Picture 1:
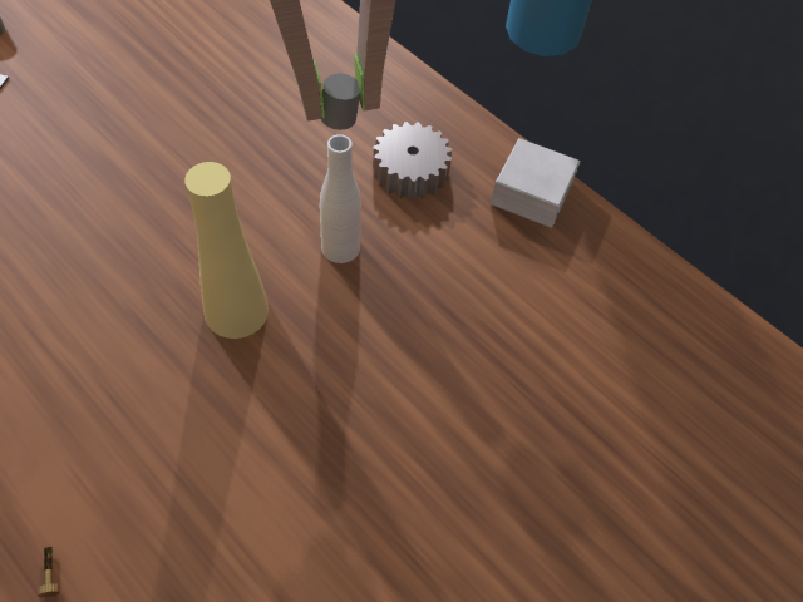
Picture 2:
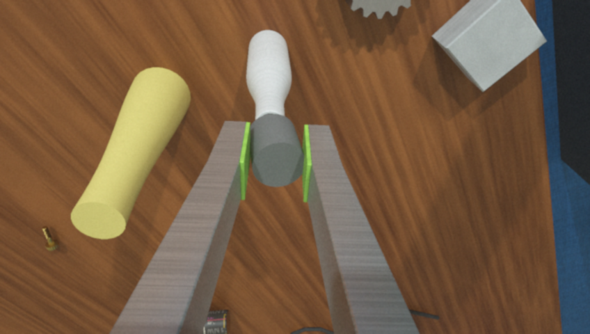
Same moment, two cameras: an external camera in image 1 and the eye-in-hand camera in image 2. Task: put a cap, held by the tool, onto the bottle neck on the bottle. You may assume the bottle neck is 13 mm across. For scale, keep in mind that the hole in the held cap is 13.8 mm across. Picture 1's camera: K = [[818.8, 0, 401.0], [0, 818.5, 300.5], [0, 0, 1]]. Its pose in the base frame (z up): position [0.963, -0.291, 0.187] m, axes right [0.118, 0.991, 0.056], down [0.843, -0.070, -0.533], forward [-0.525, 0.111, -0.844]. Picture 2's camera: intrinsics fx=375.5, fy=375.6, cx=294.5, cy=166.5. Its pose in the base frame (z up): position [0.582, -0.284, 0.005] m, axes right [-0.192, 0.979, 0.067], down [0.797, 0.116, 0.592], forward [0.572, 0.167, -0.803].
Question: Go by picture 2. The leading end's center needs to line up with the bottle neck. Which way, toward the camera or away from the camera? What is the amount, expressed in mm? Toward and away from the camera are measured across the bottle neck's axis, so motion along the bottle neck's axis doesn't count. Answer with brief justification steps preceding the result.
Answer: Picture 2: leading end at (271, 134), bottle neck at (270, 124)
Picture 1: leading end at (338, 117), bottle neck at (339, 143)
Let g be the gap along the axis, d the offset away from picture 2's camera, and s the offset to the right in picture 2
s ≈ 0.4 mm
In picture 2 it looks 4.0 mm out along the axis: 0.5 g + 0.87 d = 4.0
In picture 1 it looks 13.1 mm out along the axis: 0.68 g - 0.71 d + 0.18 s = 13.1
Solving: g = 15.0 mm, d = -4.0 mm
Answer: 4.0 mm away
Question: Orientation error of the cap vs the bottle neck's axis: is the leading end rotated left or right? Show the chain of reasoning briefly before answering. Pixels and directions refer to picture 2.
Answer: Leading end at (271, 134)
20 mm back along its center line: (278, 164)
If it were straight, that would be at (272, 164)
The difference has a component of 6.2 px right
At about 2.88 px/mm, that's 6.2 / 2.88 = 2.2 mm
Its tail end leans asin(2.2 / 20) = 6° that way, so its leading end points left
Answer: Left
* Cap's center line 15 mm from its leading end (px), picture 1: (341, 95)
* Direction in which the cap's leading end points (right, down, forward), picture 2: [-0.17, -0.58, 0.80]
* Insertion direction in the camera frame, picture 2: [-0.07, -0.59, 0.80]
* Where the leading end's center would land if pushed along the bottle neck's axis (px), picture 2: (271, 116)
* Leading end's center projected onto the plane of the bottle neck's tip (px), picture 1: (338, 137)
